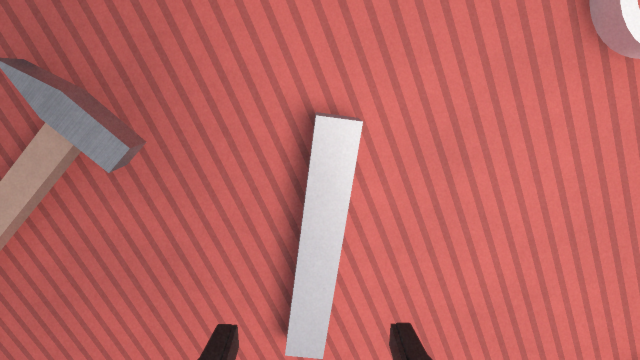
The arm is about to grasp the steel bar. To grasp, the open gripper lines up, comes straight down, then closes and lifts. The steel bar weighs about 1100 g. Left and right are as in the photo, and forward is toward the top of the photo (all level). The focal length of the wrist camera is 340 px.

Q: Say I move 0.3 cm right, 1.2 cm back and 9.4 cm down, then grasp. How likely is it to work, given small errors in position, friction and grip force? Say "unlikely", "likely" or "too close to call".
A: unlikely
